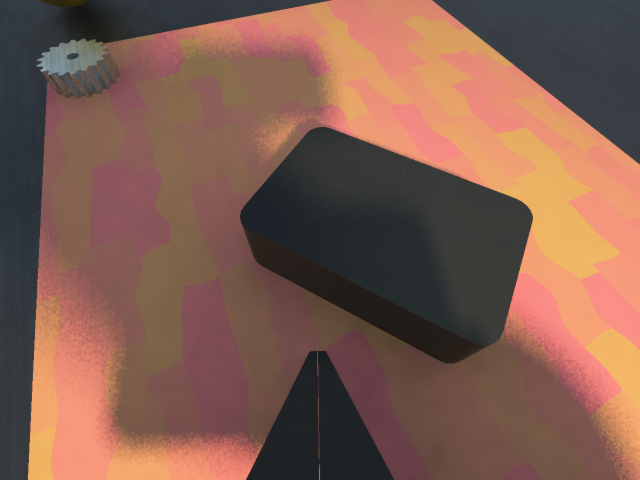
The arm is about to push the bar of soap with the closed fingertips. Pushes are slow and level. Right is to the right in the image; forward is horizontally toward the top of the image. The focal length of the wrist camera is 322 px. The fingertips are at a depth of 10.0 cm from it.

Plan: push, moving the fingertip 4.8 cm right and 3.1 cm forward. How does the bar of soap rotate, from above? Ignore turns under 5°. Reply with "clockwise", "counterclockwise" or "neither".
counterclockwise

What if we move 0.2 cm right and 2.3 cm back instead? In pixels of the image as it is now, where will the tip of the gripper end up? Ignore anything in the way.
(324, 446)
